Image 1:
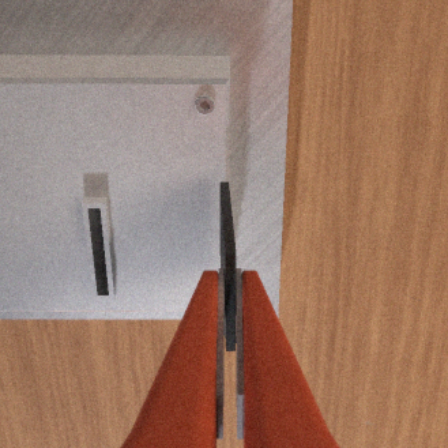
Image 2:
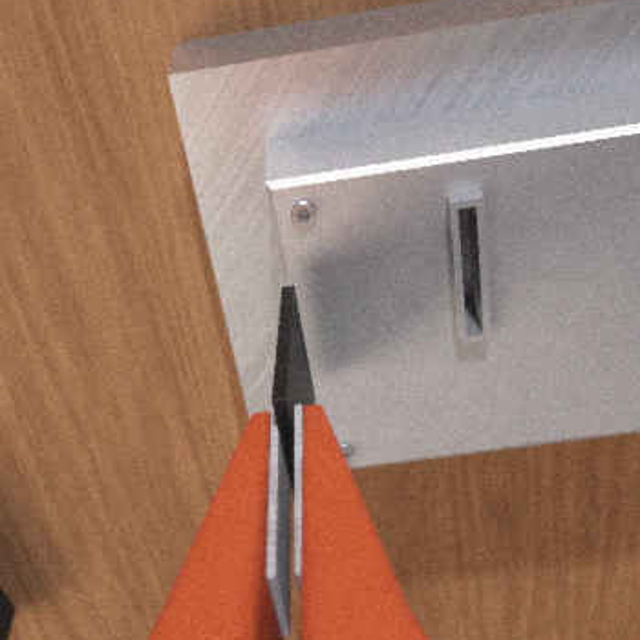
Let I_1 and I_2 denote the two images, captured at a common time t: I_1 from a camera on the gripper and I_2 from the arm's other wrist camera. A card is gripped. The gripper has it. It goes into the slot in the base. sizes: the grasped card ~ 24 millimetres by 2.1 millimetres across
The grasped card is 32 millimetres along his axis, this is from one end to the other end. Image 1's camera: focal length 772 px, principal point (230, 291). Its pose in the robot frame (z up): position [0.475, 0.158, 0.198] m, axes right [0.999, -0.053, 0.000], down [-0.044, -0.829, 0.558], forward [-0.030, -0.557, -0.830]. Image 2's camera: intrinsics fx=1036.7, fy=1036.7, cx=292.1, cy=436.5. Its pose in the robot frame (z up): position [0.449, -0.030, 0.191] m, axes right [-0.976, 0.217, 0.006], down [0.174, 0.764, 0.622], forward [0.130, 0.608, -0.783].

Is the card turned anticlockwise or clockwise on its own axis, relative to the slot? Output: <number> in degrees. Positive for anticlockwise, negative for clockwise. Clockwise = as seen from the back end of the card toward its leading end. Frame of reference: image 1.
0
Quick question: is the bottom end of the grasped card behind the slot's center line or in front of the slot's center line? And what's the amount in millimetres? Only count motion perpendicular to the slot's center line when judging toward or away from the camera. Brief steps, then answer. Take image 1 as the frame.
Image 1: leading end at (224, 227), slot at (98, 253)
Image 2: leading end at (299, 344), slot at (471, 274)
Let g be the gap along the axis, d the offset away from image 1's camera, and s the offset to the right in image 1
s ≈ 28.8 mm
In image 1 it looks -13.7 mm out along the axis: 0.54 g + 0.84 d - 0.12 s = -13.7
In image 2 it looks 2.9 mm out along the axis: 0.52 g - 0.8 d - 0.3 s = 2.9
Solving: g = 1.7 mm, d = -13.3 mm
=> 13.3 mm in front
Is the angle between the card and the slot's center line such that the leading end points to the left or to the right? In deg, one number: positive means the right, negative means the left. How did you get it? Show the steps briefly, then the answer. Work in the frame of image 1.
Leading end at (224, 227)
30 mm back along its center line: (230, 299)
If it were straight, that would be at (223, 299)
The difference has a component of 6.8 px to the right
At about 4.87 px/mm, that's 6.8 / 4.87 = 1.4 mm
Its back end leans asin(1.4 / 30) = 3° that way, so its leading end points to the left
=> -3
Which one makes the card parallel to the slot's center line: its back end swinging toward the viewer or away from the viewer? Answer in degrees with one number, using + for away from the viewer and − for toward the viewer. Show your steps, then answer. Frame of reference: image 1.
Leading end at (224, 227)
30 mm back along its center line: (230, 299)
If it were straight, that would be at (223, 299)
The difference has a component of 1.2 px toward the viewer
At about 4.06 px/mm, that's 1.2 / 4.06 = 0.3 mm
Its back end leans asin(0.3 / 30) = 1° that way, so its leading end points away from the viewer
=> 1
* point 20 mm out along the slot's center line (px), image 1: (86, 299)
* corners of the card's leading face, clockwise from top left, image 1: (219, 181), (228, 181), (228, 270), (220, 270)
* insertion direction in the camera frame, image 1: [0.00, -0.56, 0.83]
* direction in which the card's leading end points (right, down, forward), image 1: [-0.05, -0.56, 0.83]
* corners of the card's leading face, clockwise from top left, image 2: (282, 286), (294, 284), (315, 398), (304, 399)
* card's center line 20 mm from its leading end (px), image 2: (295, 414)
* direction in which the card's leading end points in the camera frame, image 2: [0.04, -0.63, 0.78]
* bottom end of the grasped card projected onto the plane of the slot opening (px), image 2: (299, 339)
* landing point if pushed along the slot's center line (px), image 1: (224, 224)
